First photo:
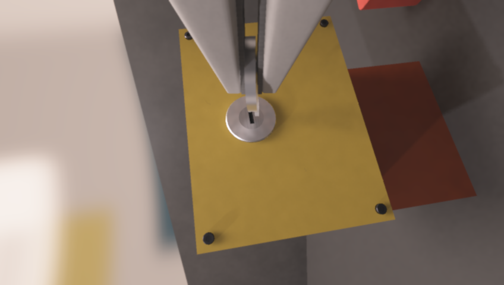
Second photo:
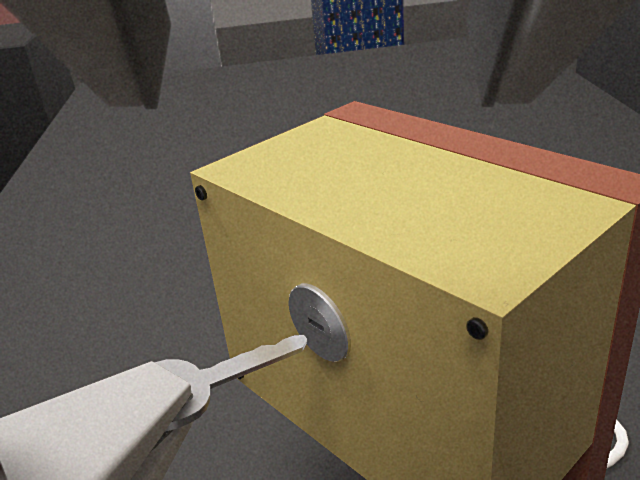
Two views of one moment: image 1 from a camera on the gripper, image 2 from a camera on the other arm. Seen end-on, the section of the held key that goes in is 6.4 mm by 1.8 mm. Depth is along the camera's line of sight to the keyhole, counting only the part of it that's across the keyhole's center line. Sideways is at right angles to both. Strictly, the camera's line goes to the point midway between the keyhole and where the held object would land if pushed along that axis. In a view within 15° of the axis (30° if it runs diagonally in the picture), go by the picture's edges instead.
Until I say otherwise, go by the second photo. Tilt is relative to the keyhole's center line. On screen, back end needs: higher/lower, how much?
Lower, 11°

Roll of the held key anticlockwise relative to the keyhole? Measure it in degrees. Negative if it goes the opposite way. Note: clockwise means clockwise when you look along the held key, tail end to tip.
-9

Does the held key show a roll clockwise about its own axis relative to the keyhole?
Yes

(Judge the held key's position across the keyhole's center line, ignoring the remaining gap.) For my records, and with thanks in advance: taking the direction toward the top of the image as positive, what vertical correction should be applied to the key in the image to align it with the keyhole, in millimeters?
+1.7 mm

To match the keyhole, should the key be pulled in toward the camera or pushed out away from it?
Pulled in

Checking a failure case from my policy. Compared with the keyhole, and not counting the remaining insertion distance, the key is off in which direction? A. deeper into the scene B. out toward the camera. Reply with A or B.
A
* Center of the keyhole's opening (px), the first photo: (251, 117)
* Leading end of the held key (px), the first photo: (257, 113)
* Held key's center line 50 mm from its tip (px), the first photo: (250, 63)
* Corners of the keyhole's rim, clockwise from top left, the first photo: (248, 111), (252, 111), (254, 123), (250, 124)
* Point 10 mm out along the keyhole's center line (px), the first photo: (252, 108)
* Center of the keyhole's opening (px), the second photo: (316, 324)
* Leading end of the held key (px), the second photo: (305, 339)
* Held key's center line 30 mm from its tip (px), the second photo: (211, 376)
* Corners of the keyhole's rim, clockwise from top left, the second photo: (308, 317), (323, 326), (324, 332), (308, 322)
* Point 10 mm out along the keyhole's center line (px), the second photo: (290, 341)
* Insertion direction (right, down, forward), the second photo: [0.73, -0.41, 0.55]
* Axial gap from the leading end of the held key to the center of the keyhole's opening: 4.5 mm
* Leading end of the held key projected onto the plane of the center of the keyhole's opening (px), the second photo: (316, 331)
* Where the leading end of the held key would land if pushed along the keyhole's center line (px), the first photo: (256, 117)

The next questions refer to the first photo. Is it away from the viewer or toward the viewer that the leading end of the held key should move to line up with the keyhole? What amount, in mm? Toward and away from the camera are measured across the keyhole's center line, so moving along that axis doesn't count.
Toward, 0.5 mm

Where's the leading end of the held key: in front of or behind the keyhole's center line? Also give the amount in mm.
Behind, 0.5 mm
